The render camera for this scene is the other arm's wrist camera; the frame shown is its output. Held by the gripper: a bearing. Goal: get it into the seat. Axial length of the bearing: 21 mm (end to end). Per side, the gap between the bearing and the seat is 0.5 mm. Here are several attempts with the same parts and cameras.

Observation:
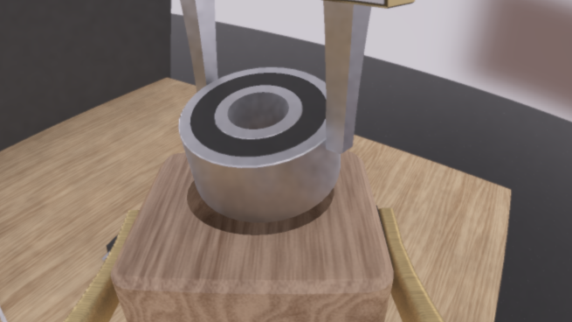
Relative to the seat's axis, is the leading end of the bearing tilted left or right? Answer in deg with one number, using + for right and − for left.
5

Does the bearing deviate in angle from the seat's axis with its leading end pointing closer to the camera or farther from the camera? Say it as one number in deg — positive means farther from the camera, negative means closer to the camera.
14
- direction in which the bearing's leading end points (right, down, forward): [0.11, 0.70, 0.70]

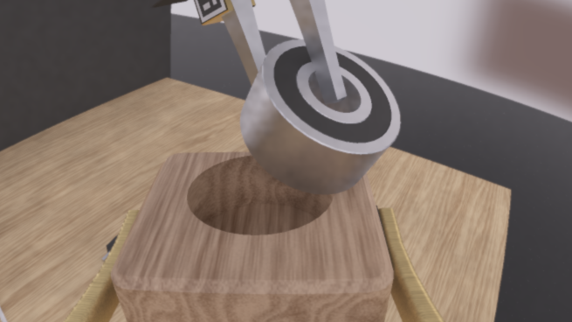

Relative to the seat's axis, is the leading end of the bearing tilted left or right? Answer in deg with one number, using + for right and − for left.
-22

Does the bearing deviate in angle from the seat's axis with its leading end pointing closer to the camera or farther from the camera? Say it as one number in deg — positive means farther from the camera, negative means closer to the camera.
24
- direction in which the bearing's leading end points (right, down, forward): [-0.34, 0.54, 0.77]

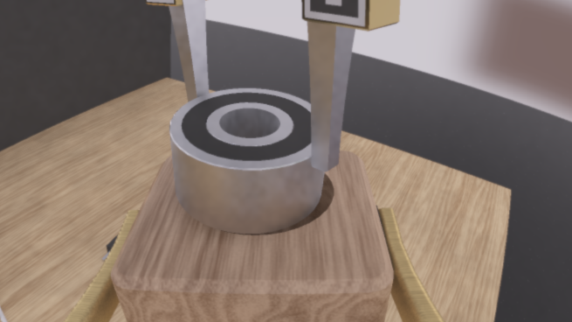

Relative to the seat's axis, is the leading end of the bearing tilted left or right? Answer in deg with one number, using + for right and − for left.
-4

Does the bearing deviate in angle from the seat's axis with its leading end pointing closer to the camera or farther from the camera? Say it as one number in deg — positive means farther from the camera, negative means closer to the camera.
6
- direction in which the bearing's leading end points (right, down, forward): [-0.05, 0.80, 0.59]

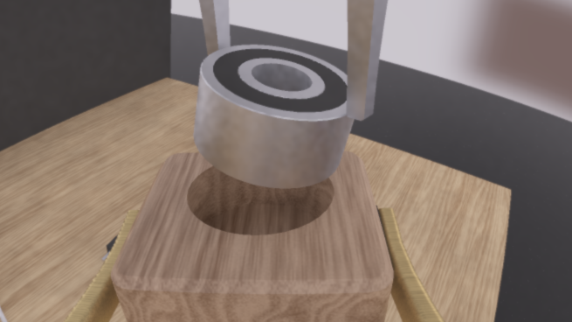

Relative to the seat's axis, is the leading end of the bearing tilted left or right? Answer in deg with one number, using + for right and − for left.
-12

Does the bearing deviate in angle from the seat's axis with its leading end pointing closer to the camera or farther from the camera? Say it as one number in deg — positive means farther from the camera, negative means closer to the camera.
8
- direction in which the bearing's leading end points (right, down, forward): [-0.18, 0.78, 0.60]

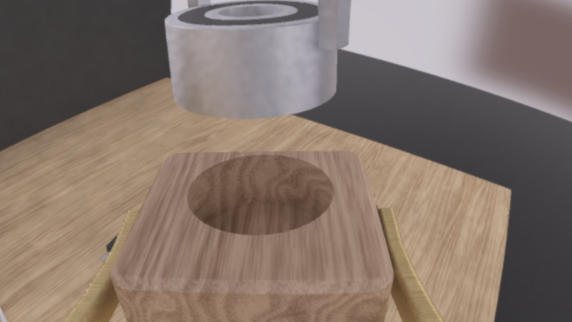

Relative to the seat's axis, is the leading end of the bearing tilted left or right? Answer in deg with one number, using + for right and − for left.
0

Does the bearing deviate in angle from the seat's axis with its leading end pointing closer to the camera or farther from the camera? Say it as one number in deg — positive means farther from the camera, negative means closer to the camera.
0
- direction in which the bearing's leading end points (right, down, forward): [0.03, 0.86, 0.51]

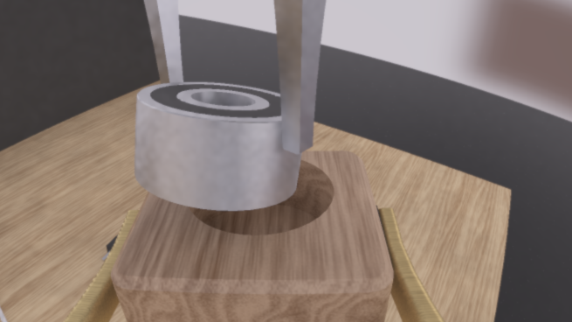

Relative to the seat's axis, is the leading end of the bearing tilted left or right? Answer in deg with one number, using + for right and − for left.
-10

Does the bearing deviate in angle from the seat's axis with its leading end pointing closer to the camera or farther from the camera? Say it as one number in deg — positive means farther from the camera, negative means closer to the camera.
-8
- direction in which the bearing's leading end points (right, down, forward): [-0.13, 0.92, 0.36]

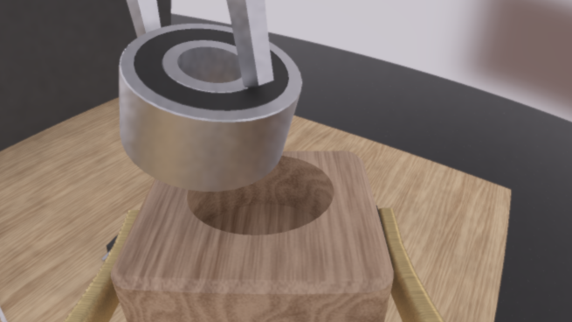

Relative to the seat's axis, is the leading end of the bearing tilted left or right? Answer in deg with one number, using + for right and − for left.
-12

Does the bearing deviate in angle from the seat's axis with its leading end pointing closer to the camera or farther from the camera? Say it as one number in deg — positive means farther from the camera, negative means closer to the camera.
15
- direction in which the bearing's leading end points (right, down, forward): [-0.20, 0.70, 0.68]

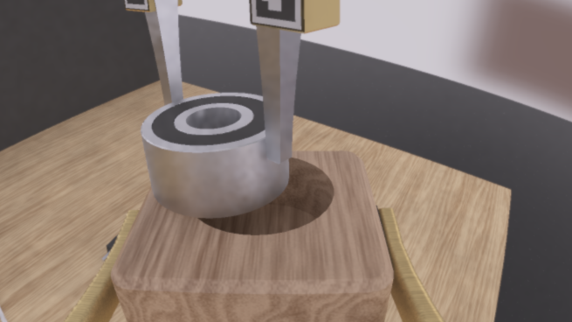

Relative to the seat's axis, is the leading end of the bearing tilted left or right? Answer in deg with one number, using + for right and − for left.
0

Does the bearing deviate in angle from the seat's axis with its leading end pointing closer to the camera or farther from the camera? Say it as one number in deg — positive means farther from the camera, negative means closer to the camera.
0
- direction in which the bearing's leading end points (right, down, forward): [0.04, 0.86, 0.50]
